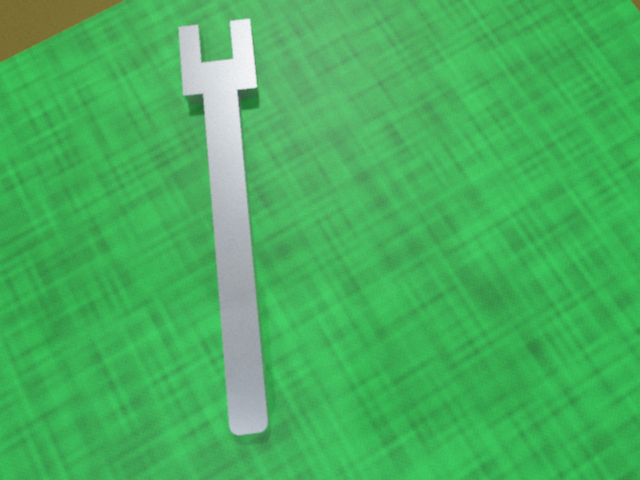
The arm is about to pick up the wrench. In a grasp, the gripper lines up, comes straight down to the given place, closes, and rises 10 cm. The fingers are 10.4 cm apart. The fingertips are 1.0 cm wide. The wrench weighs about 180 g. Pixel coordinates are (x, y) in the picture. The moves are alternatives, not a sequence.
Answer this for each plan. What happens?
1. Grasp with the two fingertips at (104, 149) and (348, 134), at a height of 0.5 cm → It's held firmly, and lifts cleanly.
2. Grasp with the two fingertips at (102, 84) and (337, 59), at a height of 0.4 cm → It's held firmly, and lifts cleanly.
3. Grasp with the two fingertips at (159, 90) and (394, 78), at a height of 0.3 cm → It's held firmly, and lifts cleanly.
